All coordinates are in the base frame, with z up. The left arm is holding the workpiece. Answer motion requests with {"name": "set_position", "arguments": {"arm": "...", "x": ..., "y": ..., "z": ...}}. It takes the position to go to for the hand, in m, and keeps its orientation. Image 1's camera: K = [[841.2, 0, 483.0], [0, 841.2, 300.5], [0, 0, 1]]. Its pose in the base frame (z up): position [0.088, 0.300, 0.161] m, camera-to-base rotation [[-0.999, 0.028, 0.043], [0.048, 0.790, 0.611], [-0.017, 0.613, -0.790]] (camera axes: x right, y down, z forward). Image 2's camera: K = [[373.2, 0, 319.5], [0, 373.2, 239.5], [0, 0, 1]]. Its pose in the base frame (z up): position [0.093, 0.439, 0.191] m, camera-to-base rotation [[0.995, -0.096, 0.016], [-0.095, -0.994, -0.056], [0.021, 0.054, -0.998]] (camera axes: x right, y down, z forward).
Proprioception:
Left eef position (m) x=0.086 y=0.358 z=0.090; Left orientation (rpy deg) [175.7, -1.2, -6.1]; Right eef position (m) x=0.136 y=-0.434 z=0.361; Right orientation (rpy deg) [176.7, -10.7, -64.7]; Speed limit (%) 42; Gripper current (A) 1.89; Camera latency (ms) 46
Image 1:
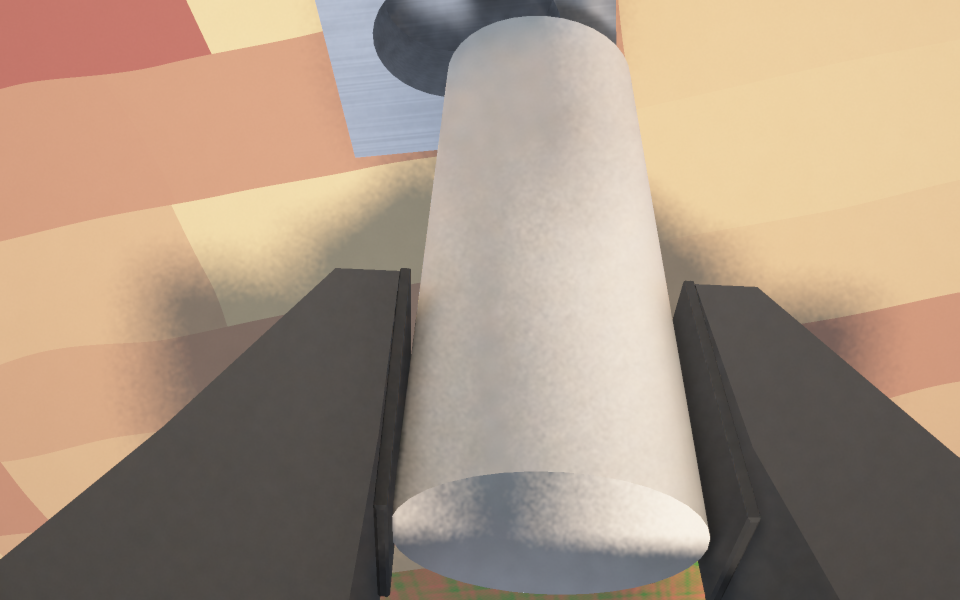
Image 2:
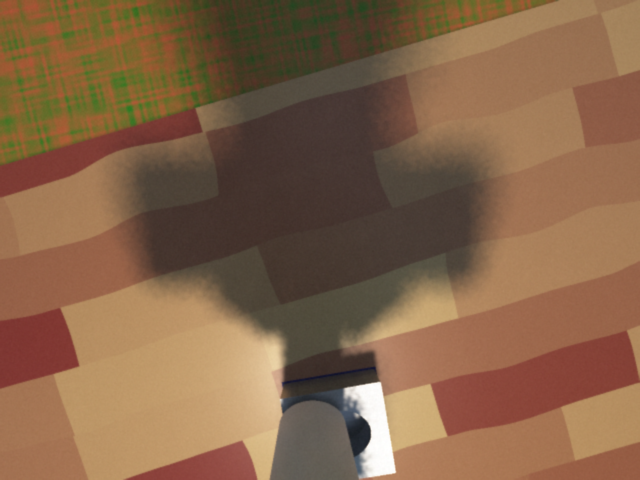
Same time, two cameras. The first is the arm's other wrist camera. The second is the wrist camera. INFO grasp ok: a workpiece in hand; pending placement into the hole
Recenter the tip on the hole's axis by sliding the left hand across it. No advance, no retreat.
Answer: {"name": "set_position", "arguments": {"arm": "left", "x": 0.097, "y": 0.351, "z": 0.091}}
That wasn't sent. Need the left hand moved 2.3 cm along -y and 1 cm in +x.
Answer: {"name": "set_position", "arguments": {"arm": "left", "x": 0.096, "y": 0.335, "z": 0.090}}
